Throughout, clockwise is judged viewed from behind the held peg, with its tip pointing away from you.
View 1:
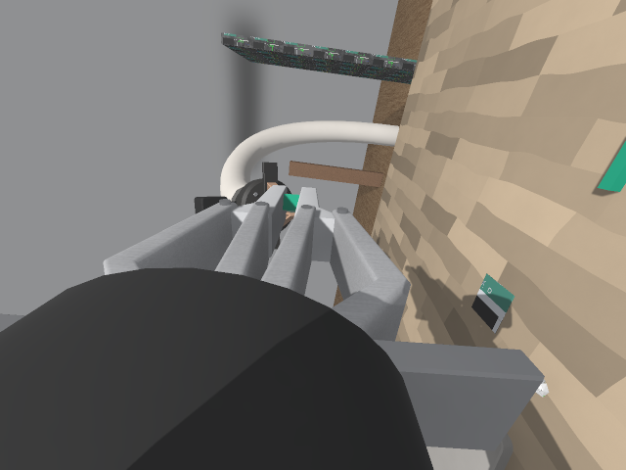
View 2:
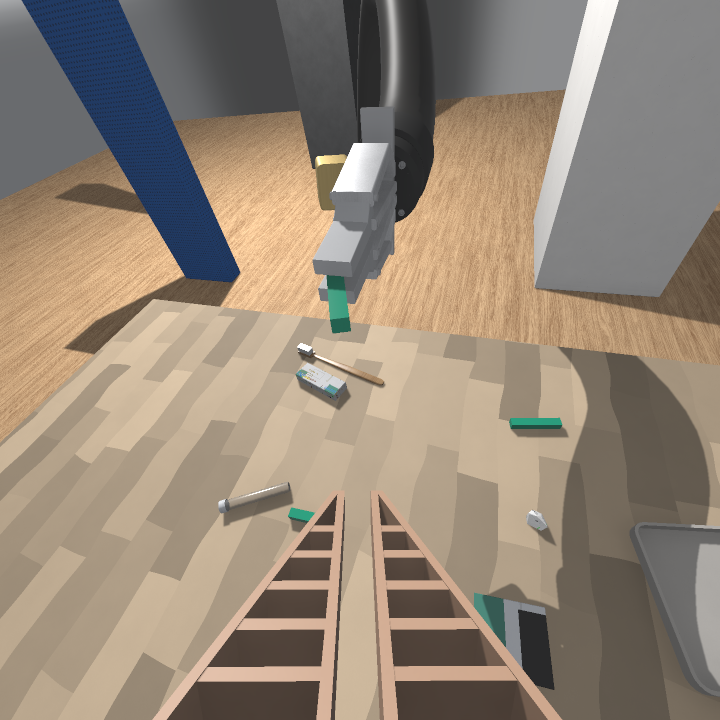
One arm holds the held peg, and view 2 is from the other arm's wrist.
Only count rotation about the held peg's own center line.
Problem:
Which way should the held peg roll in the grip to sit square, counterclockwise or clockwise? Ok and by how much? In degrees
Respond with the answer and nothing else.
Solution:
0°
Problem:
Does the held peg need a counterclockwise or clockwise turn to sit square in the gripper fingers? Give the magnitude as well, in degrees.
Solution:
0°
